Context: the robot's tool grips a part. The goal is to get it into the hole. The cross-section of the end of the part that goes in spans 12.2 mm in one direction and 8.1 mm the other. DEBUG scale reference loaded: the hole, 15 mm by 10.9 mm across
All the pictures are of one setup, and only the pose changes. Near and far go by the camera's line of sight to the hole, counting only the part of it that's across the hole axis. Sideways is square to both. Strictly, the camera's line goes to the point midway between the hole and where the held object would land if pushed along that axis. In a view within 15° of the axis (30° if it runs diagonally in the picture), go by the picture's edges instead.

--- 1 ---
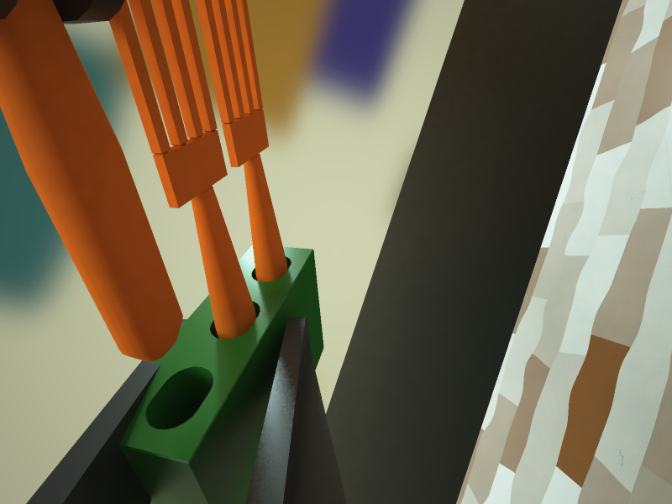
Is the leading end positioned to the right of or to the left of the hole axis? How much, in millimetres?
0.0 mm
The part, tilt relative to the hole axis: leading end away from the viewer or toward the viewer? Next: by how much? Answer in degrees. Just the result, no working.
0°
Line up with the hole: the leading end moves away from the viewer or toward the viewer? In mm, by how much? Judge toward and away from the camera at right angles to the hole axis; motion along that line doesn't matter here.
0.0 mm
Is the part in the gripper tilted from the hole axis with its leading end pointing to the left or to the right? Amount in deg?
0°
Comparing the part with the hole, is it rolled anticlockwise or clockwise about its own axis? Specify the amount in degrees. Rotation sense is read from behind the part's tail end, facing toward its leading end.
0°
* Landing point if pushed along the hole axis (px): (180, 395)

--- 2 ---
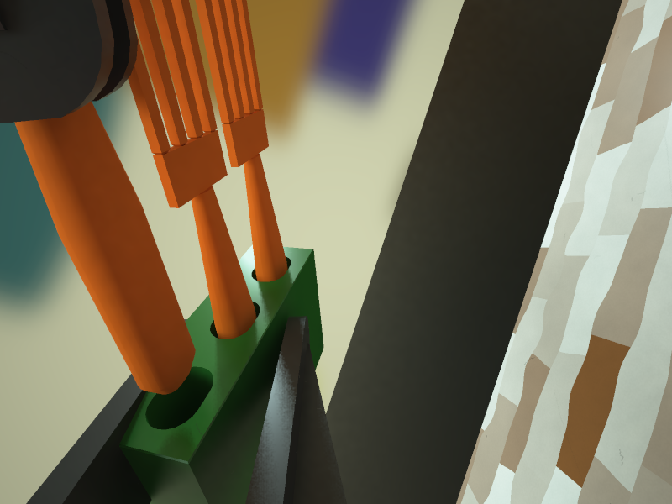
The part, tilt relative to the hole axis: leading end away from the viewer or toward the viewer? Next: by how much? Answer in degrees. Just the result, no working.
0°
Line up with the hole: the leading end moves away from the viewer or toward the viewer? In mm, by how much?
Toward, 0.1 mm
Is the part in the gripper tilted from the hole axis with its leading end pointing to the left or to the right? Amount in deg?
0°
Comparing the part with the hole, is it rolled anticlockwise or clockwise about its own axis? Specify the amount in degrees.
0°
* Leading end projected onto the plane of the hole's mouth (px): (180, 395)

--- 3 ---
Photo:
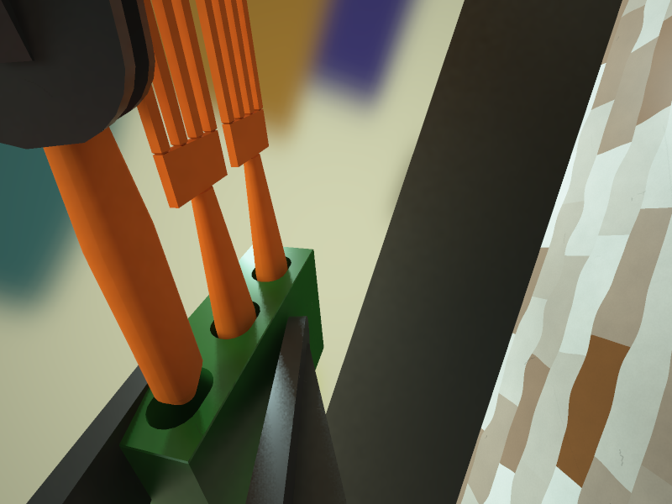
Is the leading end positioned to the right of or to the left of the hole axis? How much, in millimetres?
Right, 1.1 mm
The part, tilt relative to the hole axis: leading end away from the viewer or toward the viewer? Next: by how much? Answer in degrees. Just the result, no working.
0°
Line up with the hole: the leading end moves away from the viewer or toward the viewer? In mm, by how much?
Away, 1.3 mm
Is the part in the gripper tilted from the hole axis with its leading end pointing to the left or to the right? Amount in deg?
0°
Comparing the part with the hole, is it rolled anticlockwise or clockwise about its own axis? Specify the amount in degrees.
Anticlockwise, 21°
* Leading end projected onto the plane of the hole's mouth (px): (188, 396)

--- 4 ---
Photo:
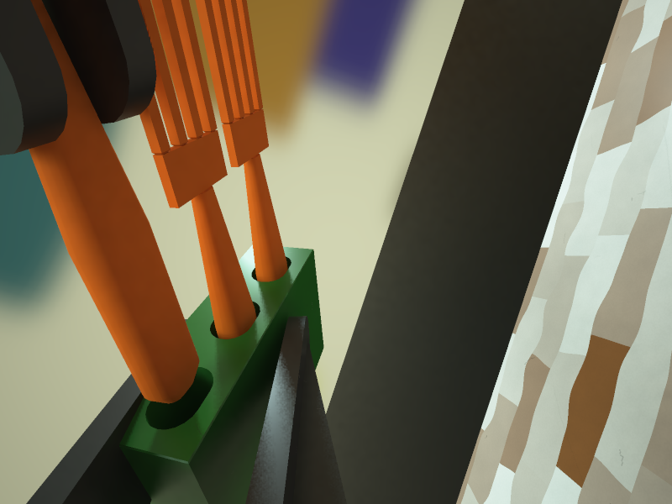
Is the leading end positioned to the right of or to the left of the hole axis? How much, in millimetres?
0.0 mm
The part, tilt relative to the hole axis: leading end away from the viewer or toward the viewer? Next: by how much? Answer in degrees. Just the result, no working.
0°
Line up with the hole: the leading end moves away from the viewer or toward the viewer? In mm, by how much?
Toward, 0.4 mm
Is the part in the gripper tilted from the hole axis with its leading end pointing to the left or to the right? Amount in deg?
0°
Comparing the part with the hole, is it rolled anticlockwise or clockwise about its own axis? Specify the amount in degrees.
Clockwise, 4°
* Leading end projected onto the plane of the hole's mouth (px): (180, 394)
